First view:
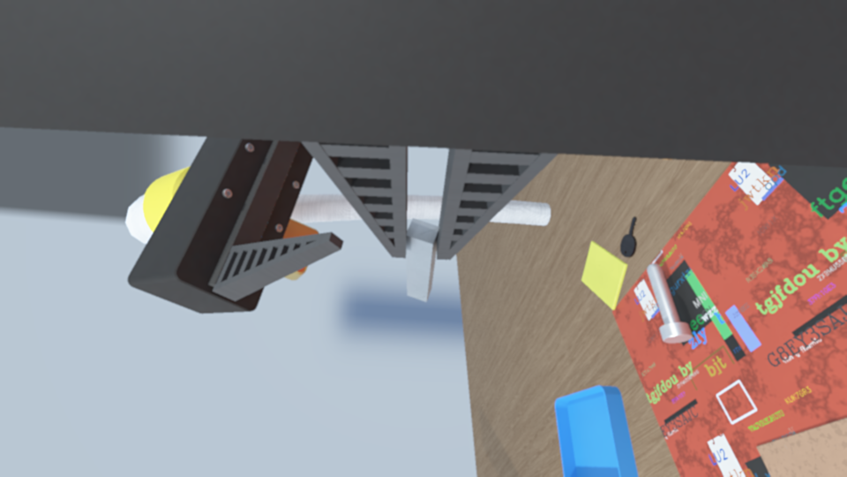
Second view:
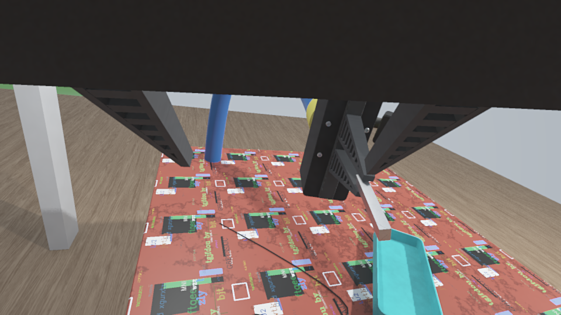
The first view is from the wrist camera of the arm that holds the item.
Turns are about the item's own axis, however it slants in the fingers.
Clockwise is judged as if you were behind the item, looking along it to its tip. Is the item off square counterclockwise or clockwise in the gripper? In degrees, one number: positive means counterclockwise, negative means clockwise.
-18
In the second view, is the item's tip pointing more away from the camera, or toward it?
toward
